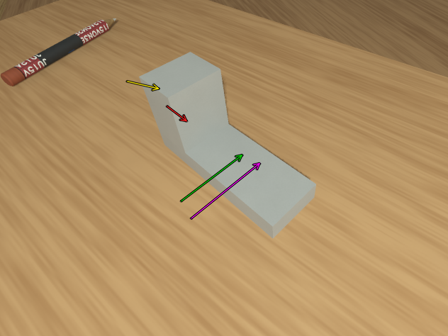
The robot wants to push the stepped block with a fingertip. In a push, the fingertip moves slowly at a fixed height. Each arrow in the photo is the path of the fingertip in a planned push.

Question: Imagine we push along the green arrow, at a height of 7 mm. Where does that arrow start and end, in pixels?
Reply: From (181, 201) to (241, 155)

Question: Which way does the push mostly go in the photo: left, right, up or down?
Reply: right

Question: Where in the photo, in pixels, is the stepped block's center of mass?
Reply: (211, 133)

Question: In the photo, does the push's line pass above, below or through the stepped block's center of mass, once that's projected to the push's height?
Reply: Below it

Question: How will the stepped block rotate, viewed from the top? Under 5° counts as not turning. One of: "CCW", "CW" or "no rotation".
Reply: CCW
